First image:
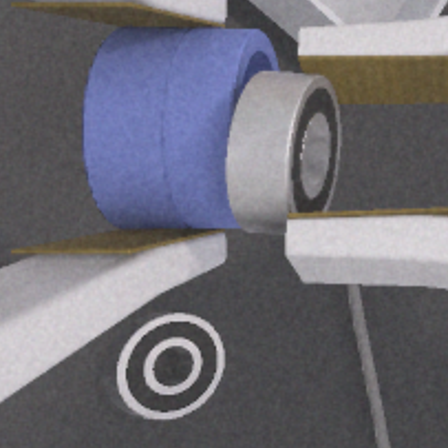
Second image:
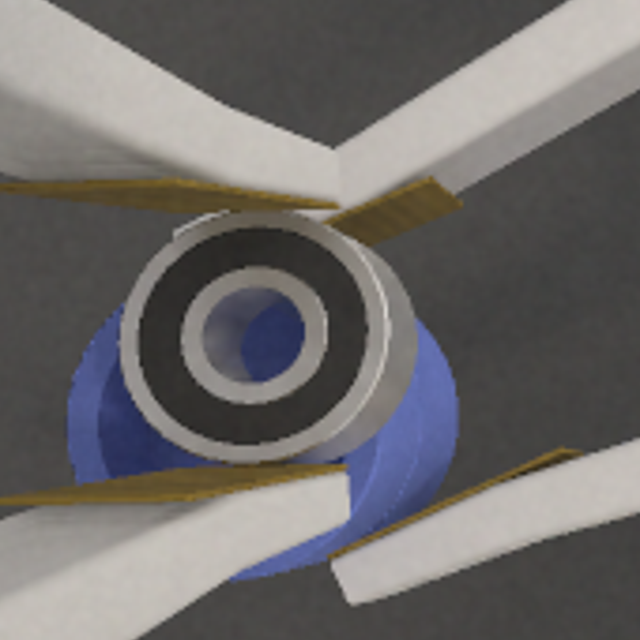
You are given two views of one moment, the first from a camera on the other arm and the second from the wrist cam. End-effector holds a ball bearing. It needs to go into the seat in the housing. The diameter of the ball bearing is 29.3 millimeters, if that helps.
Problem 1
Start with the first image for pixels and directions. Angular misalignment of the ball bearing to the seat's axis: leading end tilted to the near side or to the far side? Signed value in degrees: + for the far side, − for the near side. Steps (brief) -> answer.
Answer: If it were straight, the ball bearing would be seen about 76° from end-on
It's seen about 70° from end-on
Its rear end leans 76 - 70 = 6° to the near side, so its leading end points to the far side
Answer: +6
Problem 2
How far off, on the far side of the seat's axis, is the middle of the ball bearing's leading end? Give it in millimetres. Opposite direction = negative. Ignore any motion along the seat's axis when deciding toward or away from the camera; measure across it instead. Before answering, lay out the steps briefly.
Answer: The first image: leading end at (261, 151), seat at (260, 128)
The second image: leading end at (290, 347), seat at (223, 422)
Let g be the gap along the axis, d the offset away from the first image's camera, and s the offset downward in the first image
s ≈ 4.3 mm
In the first image it looks 0.1 mm out along the axis: 0.97 g + 0.24 d = 0.1
In the second image it looks -7.2 mm out along the axis: 0.47 g + 0.82 d + 0.33 s = -7.2
Solving: g = 3.2 mm, d = -12.3 mm
Answer: -12.3
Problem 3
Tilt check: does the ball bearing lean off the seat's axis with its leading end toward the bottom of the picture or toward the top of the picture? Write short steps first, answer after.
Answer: Leading end at (261, 151)
10 mm back along its center line: (317, 155)
If it were straight, that would be at (319, 151)
The difference has a component of 4.1 px toward the bottom of the picture
At about 5.5 px/mm, that's 4.1 / 5.5 = 0.7 mm
Its rear end leans asin(0.7 / 10) = 4° that way, so its leading end points toward the top of the picture
Answer: up
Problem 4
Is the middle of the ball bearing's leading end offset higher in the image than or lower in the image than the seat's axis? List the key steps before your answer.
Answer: Leading end at (261, 151), seat at (260, 128)
Gap along the axis ≈ 3.2 mm
Pushed straight in, it lands at (242, 151)
Its miss has a component of 22.8 px toward the bottom of the picture
Scale that way ≈ 5.36 px/mm
Offset = 22.8 / 5.36 = 4.3 mm
Answer: lower
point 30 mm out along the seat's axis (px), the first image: (420, 129)
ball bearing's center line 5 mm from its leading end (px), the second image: (272, 341)
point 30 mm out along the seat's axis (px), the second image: (63, 431)
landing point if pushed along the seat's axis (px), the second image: (303, 347)
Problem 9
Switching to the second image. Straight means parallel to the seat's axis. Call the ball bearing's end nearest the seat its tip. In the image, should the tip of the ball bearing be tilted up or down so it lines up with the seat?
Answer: up
